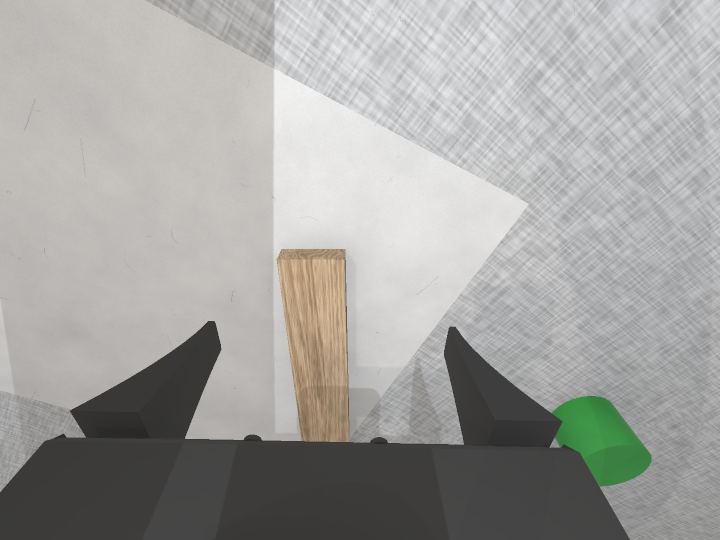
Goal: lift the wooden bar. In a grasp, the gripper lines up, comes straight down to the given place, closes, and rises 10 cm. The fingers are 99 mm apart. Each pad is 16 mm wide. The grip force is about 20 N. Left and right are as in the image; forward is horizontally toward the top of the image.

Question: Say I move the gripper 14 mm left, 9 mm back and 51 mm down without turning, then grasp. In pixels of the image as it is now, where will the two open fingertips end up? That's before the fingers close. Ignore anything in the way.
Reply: (230, 287) and (401, 292)

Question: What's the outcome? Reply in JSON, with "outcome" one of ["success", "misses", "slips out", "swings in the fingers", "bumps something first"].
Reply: {"outcome": "misses"}
